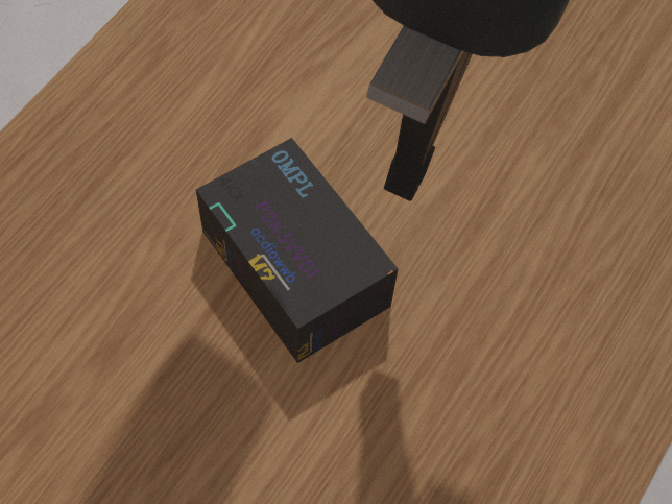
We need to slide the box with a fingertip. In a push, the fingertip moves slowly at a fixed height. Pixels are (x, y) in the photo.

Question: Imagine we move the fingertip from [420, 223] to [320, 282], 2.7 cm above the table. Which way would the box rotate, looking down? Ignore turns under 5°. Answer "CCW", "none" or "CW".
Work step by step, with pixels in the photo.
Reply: In the photo, it goes mostly left.
The center of mass is at [294, 249]. Projected to the push's height, it's at [294, 234].
The push's line passes below the center of mass.
Pushing left, below the center of mass, turns it clockwise.
Answer: CW
